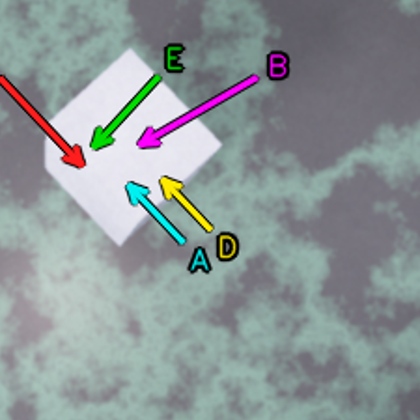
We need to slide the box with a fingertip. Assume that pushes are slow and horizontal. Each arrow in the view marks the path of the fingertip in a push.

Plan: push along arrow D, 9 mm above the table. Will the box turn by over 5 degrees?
Yes.
